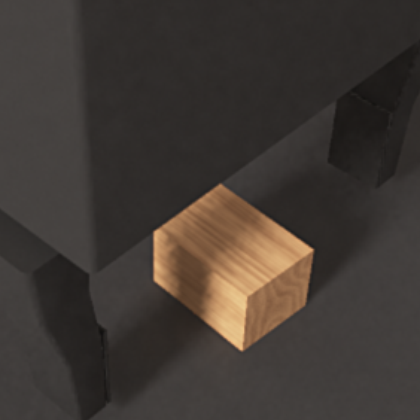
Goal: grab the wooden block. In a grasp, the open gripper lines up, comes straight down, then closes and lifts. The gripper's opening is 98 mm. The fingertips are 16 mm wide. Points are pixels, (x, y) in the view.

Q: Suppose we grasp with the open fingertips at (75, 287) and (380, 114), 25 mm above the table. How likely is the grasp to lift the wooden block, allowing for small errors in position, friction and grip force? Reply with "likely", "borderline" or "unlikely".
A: unlikely
